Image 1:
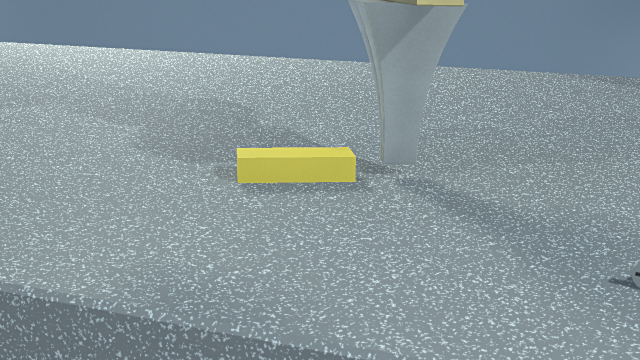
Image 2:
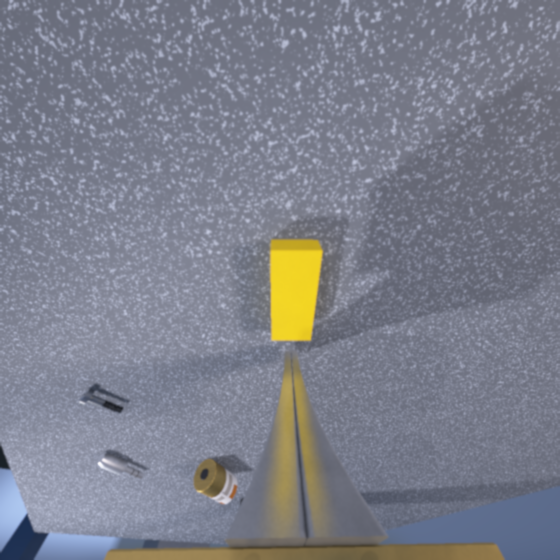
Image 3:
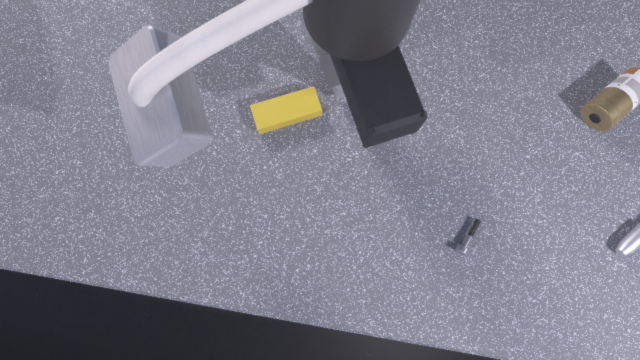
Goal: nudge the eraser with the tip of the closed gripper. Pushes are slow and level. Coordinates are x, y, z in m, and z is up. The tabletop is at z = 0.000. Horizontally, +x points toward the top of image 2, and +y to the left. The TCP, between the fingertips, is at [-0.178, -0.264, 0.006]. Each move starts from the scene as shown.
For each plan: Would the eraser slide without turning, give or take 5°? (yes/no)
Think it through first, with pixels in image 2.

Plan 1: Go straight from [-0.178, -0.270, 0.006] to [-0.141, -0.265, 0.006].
Center of mass: [292, 294]
Path: [300, 356] to [294, 310]
The line of the push goes through the center of mass.
That leaves almost no lever to turn it.
Answer: yes

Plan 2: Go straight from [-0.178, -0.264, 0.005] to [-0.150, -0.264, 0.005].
Center of mass: [292, 294]
Path: [289, 355] to [290, 322]
The line of the push goes through the center of mass.
That leaves almost no lever to turn it.
Answer: yes

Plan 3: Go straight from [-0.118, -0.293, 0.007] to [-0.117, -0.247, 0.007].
Center of mass: [292, 294]
Path: [357, 273] to [255, 272]
Looking along the push, its line passes 0.013 m right of the center of mass.
Pushing on the right turns it counterclockwise.
Answer: no

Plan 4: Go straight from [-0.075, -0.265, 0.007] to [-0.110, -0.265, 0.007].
Center of mass: [292, 294]
Path: [300, 165] to [295, 257]
The line of the push goes through the center of mass.
That leaves almost no lever to turn it.
Answer: yes

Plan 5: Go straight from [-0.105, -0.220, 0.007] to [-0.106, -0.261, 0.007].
Center of mass: [292, 294]
Path: [188, 247] to [286, 248]
Looking along the push, its line passes 0.025 m left of the center of mass.
Pushing on the left turns it clockwise.
Answer: no

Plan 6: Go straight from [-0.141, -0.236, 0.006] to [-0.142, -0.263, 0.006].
Center of mass: [292, 294]
Path: [236, 311] to [290, 311]
Looking along the push, its line passes 0.011 m right of the center of mass.
Pushing on the right turns it counterclockwise.
Answer: no
